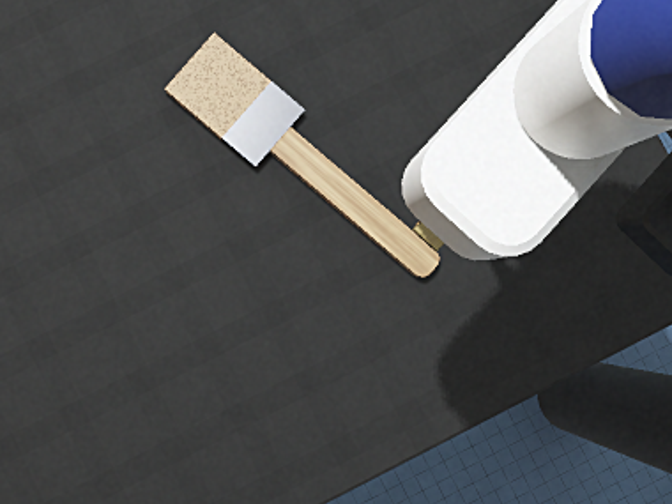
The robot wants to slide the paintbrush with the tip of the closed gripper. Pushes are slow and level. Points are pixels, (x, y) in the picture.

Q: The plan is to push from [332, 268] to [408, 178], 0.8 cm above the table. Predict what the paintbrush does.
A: It slides, and turns counterclockwise by about 25° (seen from above).
